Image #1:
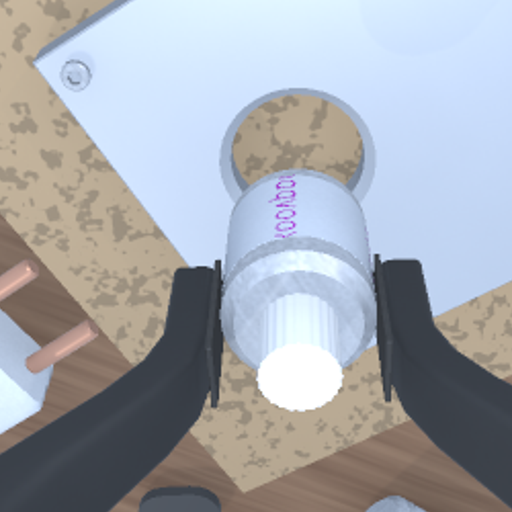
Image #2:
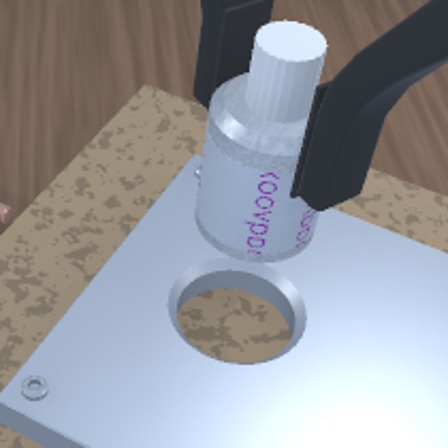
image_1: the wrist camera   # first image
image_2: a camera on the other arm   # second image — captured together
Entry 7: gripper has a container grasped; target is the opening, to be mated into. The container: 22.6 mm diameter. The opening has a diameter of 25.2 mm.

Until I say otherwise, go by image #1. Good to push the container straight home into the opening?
Yes. It's lined up and straight, so push it straight in.

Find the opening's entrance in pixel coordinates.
(297, 163)

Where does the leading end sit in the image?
(297, 225)

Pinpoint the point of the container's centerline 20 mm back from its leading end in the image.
(298, 290)

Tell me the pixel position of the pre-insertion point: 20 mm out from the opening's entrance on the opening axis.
(298, 214)

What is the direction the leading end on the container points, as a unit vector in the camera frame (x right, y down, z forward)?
[0.00, -0.60, 0.80]

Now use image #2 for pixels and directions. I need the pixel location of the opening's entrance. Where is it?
(237, 308)

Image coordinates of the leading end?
(253, 226)

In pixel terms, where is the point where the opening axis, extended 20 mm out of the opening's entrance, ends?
(251, 242)

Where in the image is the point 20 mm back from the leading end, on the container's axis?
(269, 145)

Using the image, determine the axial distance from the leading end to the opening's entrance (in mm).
24

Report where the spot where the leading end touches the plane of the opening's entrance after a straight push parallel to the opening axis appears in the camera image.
(236, 307)

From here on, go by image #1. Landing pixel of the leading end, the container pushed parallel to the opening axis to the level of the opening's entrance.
(295, 163)
